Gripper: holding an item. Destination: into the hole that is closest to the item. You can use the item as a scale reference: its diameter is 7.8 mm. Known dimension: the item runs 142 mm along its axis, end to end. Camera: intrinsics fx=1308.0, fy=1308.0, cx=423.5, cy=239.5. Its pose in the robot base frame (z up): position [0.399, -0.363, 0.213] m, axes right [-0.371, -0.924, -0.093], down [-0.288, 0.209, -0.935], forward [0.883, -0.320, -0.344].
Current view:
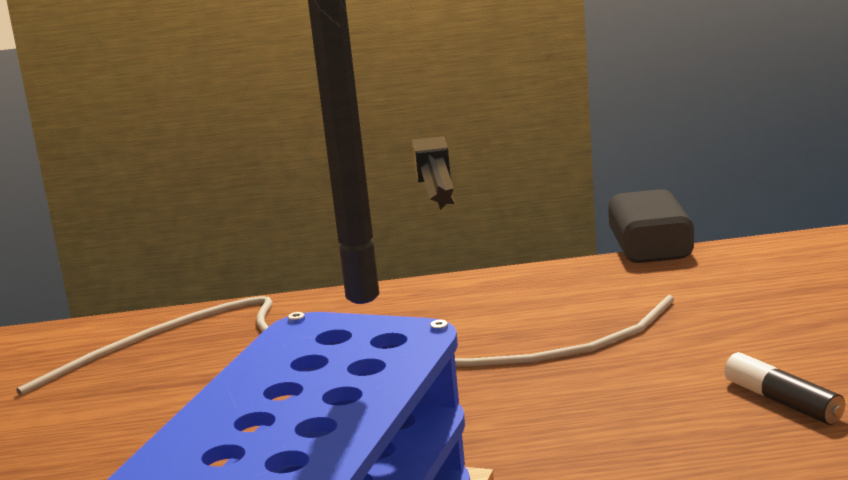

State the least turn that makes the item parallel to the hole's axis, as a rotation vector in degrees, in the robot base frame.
[0, 1, 0]
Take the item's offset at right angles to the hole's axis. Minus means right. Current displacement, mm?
-1.0 mm
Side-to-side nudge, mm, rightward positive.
-1.0 mm
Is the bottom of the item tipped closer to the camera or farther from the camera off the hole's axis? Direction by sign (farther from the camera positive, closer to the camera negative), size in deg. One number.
1
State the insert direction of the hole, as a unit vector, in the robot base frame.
[0.00, 0.00, -1.00]
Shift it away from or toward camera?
Toward
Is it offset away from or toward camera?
Away
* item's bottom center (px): (362, 298)
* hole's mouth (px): (366, 367)
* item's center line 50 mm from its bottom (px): (336, 83)
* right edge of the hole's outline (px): (386, 364)
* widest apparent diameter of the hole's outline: 39 px
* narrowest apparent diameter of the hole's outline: 17 px
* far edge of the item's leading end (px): (362, 293)
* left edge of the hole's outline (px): (346, 369)
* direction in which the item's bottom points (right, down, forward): [0.09, 0.93, 0.36]
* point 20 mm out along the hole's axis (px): (356, 286)
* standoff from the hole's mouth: 16.5 mm
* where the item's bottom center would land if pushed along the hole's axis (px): (370, 364)
